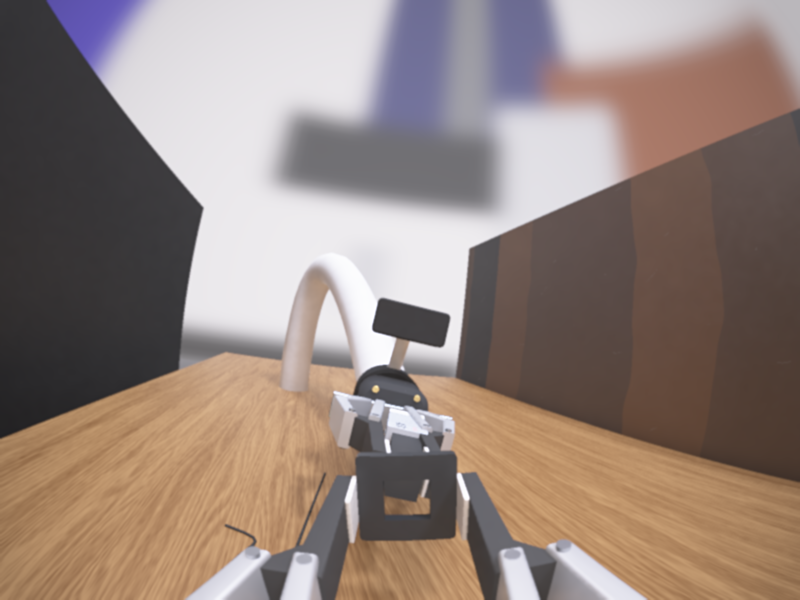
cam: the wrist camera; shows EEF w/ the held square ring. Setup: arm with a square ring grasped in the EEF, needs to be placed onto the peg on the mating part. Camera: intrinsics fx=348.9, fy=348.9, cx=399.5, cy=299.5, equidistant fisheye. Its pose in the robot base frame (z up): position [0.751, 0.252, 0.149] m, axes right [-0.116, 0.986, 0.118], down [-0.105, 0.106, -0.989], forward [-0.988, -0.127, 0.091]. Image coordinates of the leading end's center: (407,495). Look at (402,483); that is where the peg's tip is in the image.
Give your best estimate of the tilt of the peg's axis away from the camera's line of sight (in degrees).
23
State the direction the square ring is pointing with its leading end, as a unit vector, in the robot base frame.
[-0.99, -0.10, -0.03]
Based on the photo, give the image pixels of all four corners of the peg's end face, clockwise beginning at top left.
(388,462), (425,470), (416,502), (380,494)
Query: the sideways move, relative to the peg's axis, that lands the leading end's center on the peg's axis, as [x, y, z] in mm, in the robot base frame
[0.2, -1.9, 0.2]
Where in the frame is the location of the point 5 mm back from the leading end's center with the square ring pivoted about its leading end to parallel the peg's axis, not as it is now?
(407,500)
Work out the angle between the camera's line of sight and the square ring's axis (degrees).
25
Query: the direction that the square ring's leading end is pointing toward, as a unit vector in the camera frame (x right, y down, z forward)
[0.01, 0.12, 0.99]
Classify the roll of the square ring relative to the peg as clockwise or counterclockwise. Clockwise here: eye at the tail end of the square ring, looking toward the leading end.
counterclockwise
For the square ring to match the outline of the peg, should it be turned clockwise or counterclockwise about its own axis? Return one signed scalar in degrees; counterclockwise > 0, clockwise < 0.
-15
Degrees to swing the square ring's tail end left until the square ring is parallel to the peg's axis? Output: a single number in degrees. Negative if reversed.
0
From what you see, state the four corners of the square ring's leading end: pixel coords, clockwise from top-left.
(356,452), (455,449), (454,532), (361,534)
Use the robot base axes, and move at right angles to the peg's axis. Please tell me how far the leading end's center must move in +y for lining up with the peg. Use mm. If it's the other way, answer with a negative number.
-2
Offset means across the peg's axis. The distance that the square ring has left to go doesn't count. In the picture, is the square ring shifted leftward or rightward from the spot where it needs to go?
It's shifted rightward.
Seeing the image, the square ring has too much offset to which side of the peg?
The right
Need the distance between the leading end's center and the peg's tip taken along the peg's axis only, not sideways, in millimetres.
13
